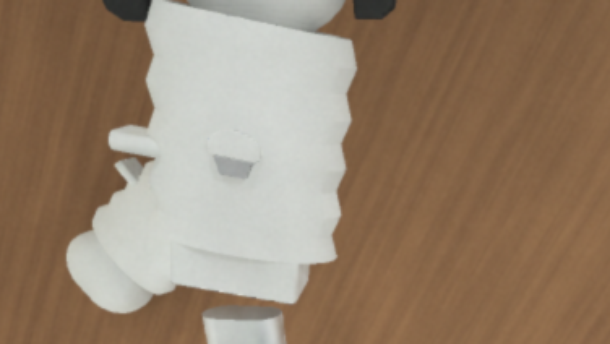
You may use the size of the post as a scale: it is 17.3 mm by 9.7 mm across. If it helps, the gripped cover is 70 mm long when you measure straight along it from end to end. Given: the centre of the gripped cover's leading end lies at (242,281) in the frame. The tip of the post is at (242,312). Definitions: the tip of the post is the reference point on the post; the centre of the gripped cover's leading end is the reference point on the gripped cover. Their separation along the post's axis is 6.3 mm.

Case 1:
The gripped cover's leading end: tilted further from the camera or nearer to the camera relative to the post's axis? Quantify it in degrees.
4° further
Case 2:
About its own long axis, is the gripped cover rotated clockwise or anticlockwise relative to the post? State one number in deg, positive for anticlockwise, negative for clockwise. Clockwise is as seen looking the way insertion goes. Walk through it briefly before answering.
Across its leading end, its midline runs from (182,270) to (302,291)
Matched to the post, that would run from (186,268) to (299,294)
So it's rolled about 9° anticlockwise
Answer: 9
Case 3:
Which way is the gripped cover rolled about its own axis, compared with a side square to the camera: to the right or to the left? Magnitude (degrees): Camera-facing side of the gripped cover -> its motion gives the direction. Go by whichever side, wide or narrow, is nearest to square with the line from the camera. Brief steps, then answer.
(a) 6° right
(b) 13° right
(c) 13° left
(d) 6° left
Across its leading end, its midline runs from (182,270) to (302,291)
Square to the camera, that would run from (179,274) to (303,287)
So it's rolled about 13° to the left
Answer: c
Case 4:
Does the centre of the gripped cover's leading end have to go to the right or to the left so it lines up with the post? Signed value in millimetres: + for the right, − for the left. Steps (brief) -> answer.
Leading end at (242,281), post at (242,312)
Gap along the axis ≈ 6.3 mm
Pushed straight on, it lands at (247,309)
Its miss has a component of 5.4 px to the right
Scale that way ≈ 4.77 px/mm
Offset = 5.4 / 4.77 = 1.1 mm
Answer: -1.1
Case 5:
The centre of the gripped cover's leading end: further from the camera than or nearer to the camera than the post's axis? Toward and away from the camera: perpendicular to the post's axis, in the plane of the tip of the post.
further
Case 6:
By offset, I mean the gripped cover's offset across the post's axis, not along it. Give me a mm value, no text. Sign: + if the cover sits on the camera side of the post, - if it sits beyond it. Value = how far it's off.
-1.9
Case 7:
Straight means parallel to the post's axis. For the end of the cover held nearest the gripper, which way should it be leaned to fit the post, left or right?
left
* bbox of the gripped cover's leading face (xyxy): [168, 259, 309, 305]
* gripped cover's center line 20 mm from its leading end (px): (247,185)
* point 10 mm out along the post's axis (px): (235,266)
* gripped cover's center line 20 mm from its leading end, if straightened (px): (228,183)
